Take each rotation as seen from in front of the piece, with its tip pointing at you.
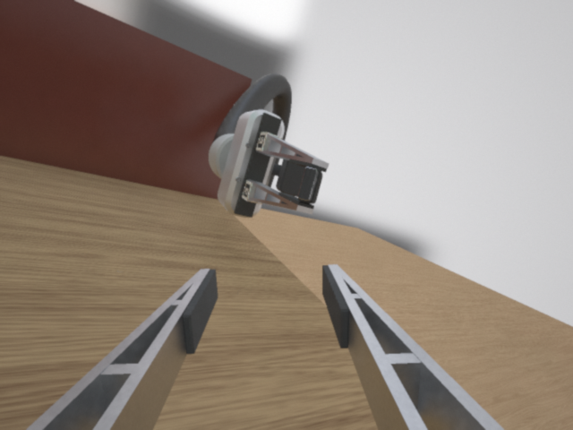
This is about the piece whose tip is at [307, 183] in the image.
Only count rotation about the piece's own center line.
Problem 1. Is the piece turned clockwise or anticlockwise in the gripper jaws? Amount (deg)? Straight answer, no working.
4° anticlockwise
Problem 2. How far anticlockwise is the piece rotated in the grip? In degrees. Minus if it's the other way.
4
